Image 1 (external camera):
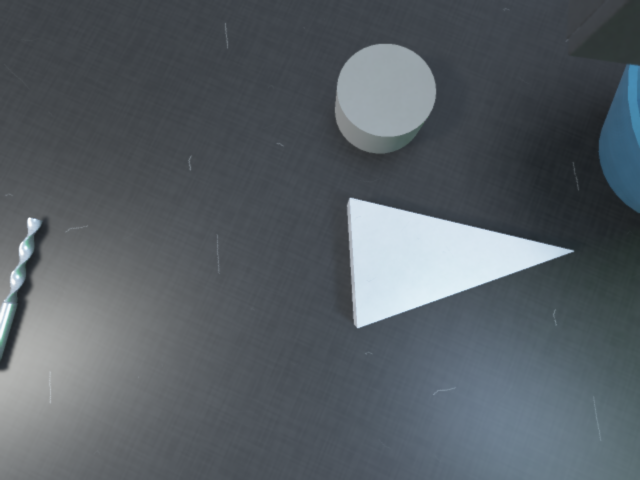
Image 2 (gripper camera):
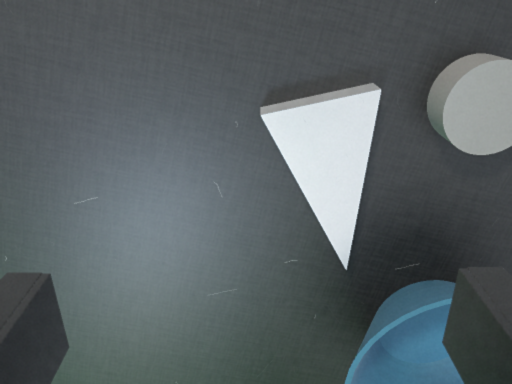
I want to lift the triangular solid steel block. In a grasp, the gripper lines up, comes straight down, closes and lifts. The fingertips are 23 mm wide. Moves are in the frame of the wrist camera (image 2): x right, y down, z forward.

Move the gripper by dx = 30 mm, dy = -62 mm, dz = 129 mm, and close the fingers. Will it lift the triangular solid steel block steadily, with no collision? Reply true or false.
true
